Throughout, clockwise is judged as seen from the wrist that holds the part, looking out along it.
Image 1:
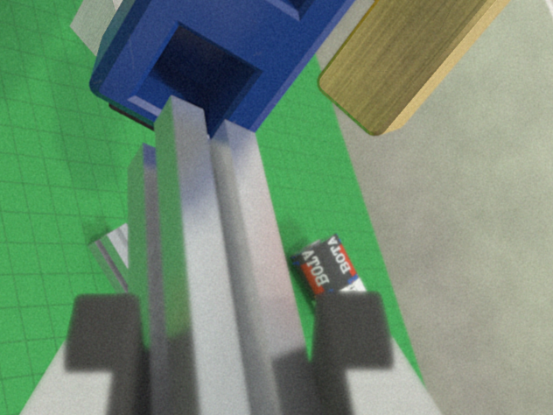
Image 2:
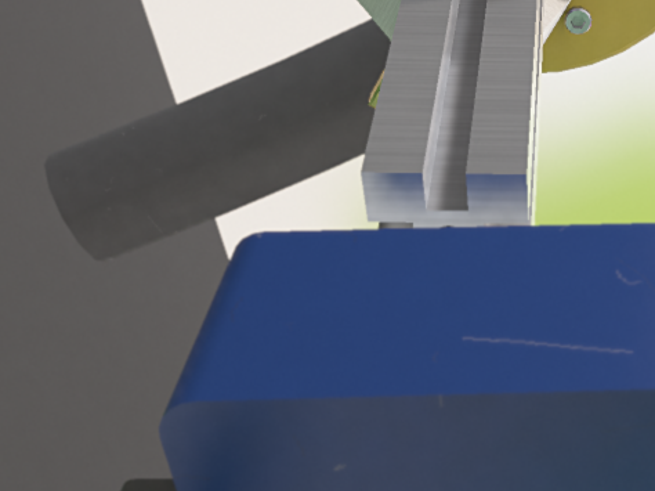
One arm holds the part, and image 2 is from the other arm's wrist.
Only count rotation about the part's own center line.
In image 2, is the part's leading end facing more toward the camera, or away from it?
Toward
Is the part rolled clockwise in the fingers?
Yes
